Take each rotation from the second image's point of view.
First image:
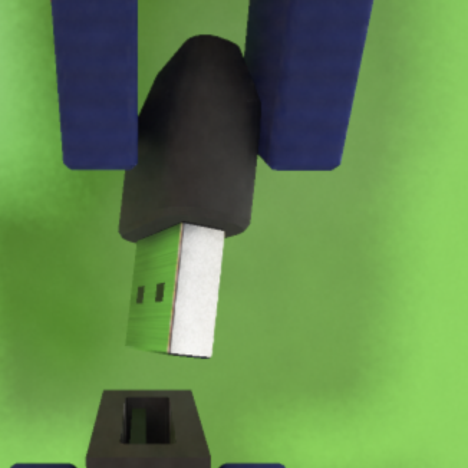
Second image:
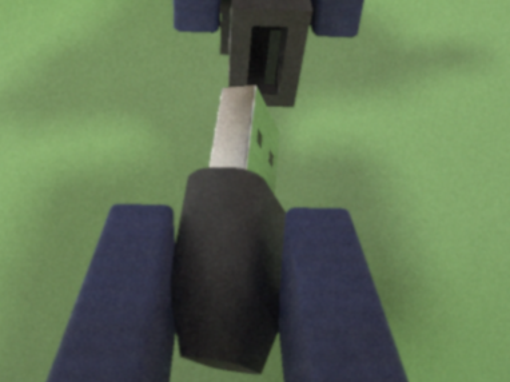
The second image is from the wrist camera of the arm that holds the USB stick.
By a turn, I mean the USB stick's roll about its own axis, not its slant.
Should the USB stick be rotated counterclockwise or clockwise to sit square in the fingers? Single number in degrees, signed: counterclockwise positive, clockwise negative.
-19.7
